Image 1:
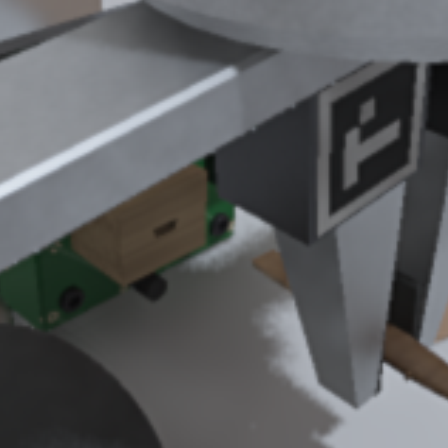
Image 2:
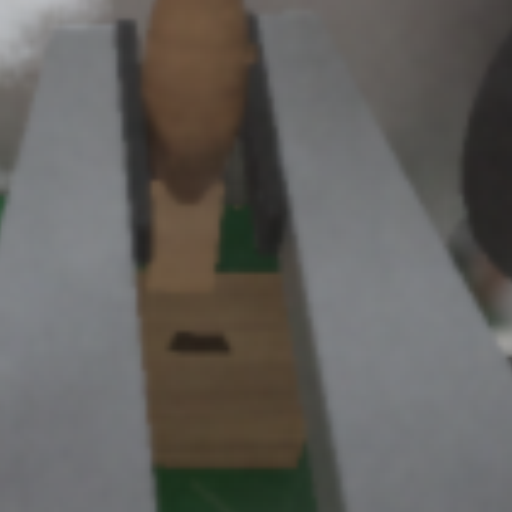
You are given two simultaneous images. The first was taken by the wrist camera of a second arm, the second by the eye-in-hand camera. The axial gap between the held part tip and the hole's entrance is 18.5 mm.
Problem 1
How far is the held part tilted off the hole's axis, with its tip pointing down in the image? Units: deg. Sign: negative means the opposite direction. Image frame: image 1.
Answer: -2

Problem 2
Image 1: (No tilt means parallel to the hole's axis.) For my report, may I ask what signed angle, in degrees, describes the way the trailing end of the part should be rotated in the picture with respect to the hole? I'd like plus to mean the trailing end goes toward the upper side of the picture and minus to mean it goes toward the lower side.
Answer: +2°

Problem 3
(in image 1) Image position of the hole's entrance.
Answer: [165, 228]

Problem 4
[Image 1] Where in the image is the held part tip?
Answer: [261, 258]

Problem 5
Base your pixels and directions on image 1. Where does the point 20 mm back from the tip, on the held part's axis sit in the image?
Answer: [371, 332]

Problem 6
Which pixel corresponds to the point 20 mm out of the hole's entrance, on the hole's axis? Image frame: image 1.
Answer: [258, 288]

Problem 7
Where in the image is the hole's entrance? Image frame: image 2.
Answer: [199, 342]

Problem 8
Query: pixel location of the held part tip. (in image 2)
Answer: [180, 284]

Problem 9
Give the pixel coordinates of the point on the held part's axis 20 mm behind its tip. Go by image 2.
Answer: [191, 130]

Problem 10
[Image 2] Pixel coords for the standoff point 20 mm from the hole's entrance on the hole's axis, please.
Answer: [209, 233]

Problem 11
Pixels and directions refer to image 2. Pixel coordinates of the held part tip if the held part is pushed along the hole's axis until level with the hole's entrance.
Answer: [174, 379]

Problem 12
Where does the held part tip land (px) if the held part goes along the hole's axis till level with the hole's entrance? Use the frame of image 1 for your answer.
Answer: [175, 205]
